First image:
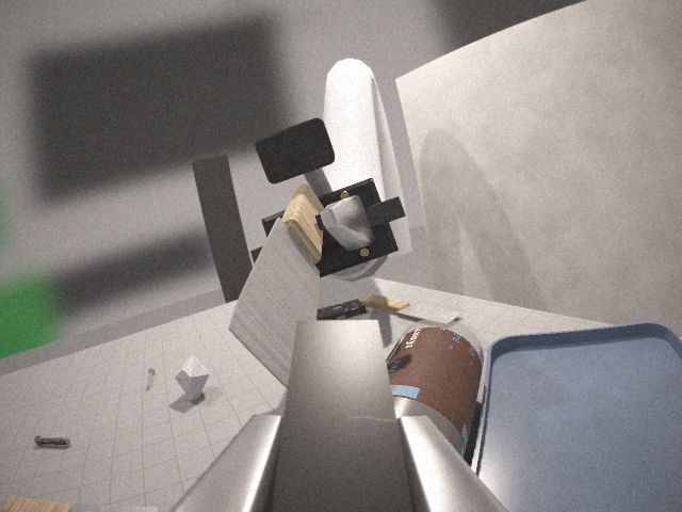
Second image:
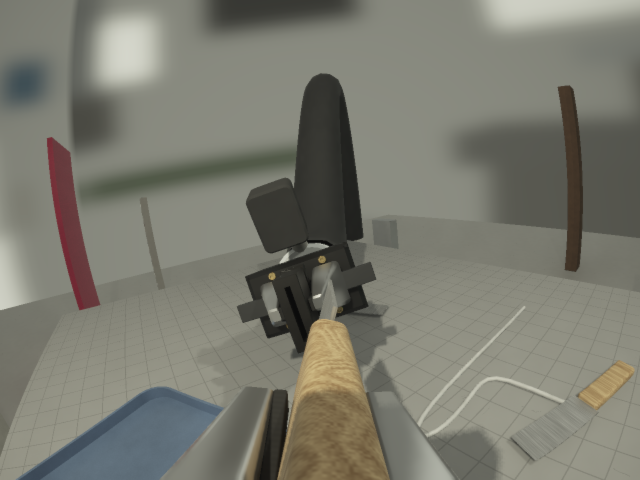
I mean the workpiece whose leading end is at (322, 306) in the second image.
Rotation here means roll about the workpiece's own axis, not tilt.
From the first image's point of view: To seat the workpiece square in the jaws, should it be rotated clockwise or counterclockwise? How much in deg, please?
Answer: 12 deg clockwise

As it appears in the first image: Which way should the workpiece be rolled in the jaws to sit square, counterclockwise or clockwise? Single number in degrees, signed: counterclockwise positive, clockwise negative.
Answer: -12

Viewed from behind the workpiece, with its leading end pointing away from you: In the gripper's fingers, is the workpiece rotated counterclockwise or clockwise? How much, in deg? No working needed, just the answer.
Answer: 12 deg clockwise
